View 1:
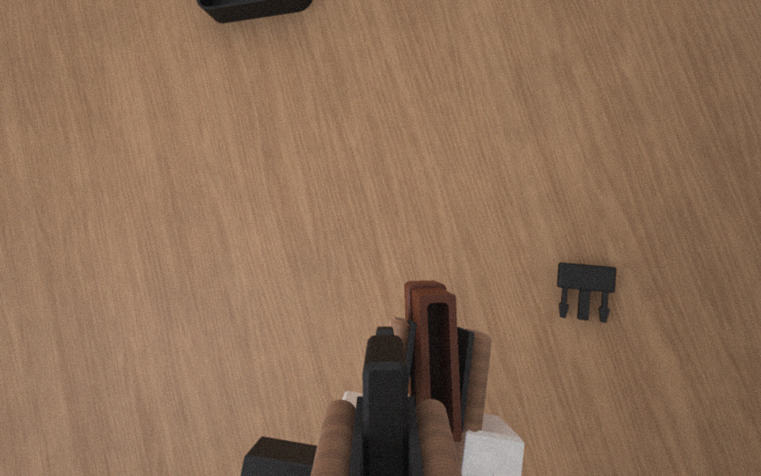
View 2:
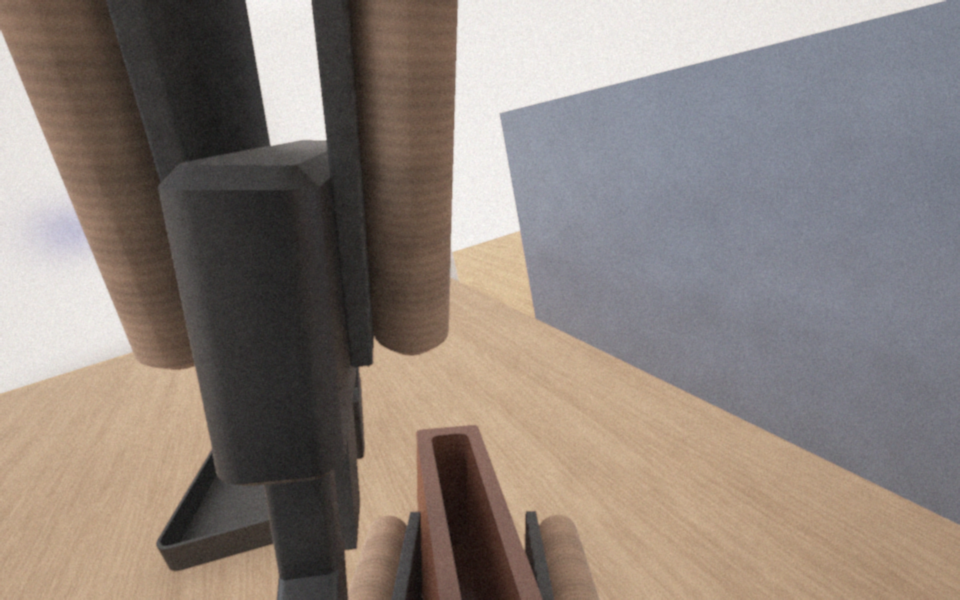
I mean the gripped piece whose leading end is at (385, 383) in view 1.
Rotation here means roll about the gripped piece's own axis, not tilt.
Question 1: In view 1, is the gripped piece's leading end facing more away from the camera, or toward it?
away
